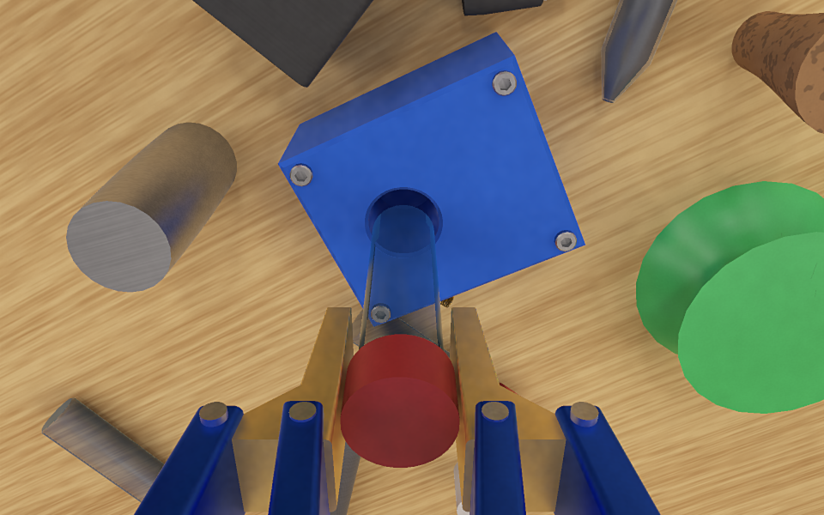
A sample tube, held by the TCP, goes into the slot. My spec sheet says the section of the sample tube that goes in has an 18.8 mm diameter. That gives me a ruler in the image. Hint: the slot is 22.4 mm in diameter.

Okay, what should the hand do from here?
It's lined up and straight, so slide it straight in.
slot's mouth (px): (403,223)
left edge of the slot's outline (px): (368,222)
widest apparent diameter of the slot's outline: 71 px
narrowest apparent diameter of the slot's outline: 64 px
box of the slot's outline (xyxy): [368, 190, 439, 255]
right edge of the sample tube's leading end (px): (431,232)
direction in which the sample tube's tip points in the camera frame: [0.00, -0.46, 0.89]
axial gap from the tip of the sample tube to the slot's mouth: 6.8 mm
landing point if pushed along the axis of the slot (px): (403,222)
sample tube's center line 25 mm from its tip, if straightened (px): (402,272)
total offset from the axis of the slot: 0.4 mm
